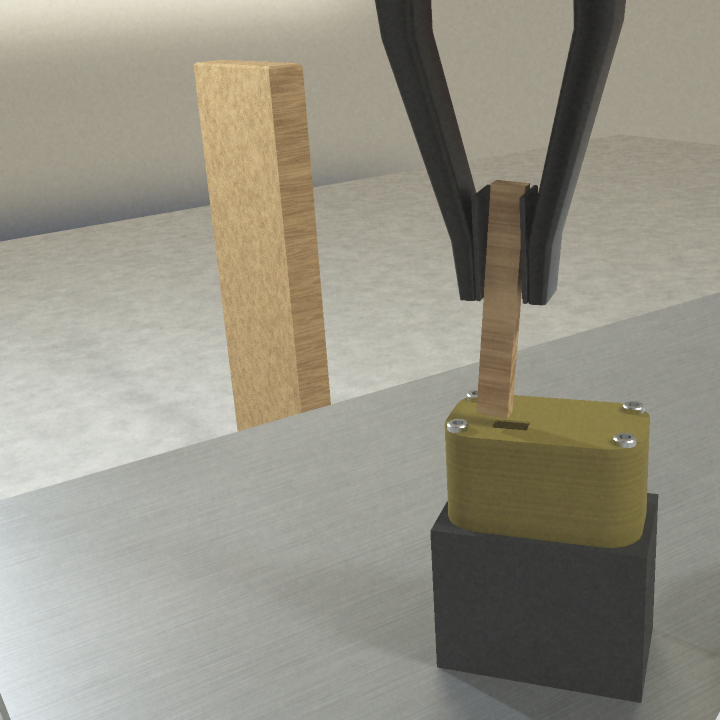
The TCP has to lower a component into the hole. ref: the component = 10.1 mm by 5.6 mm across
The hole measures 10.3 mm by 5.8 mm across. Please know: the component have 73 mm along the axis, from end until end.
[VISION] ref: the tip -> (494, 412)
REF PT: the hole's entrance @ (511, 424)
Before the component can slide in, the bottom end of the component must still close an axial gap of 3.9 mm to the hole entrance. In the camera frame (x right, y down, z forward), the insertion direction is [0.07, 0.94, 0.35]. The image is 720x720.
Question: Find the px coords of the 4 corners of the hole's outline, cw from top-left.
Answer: (497, 419), (529, 422), (526, 429), (493, 427)
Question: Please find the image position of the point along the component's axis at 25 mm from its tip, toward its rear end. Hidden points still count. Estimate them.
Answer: (499, 338)
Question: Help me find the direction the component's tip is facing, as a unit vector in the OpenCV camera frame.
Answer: [-0.01, 0.92, 0.39]
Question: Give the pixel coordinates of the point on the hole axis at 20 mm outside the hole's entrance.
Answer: (510, 365)
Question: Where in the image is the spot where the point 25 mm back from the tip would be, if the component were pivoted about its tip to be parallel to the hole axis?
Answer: (492, 337)
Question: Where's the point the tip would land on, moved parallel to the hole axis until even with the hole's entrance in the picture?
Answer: (494, 424)
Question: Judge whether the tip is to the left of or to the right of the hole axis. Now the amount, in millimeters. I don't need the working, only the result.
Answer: 5 mm left
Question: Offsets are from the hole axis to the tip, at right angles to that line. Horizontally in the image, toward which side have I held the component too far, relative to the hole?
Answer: The left.
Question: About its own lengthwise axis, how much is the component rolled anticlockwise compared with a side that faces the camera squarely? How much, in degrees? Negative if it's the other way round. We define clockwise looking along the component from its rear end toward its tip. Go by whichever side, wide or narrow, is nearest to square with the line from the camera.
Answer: -16
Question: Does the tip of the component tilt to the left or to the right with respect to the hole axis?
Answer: Left
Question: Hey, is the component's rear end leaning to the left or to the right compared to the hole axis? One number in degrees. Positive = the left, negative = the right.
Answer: -5
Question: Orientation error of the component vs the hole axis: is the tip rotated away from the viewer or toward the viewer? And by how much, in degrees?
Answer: 2 degrees away
